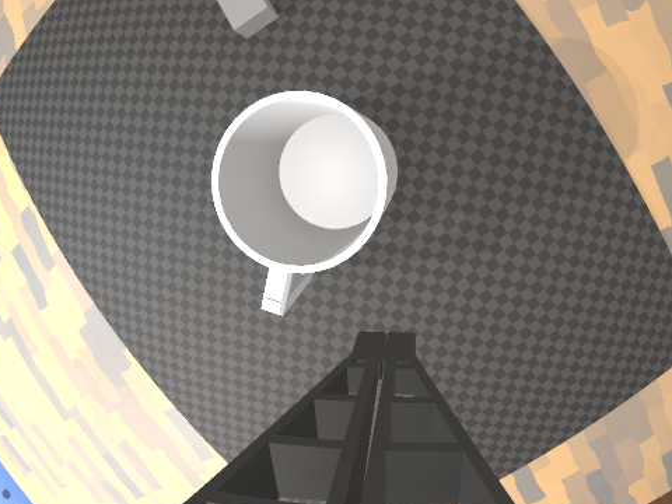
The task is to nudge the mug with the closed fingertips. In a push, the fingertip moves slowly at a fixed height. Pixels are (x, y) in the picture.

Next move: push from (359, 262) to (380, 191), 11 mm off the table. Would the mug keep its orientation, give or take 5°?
No.
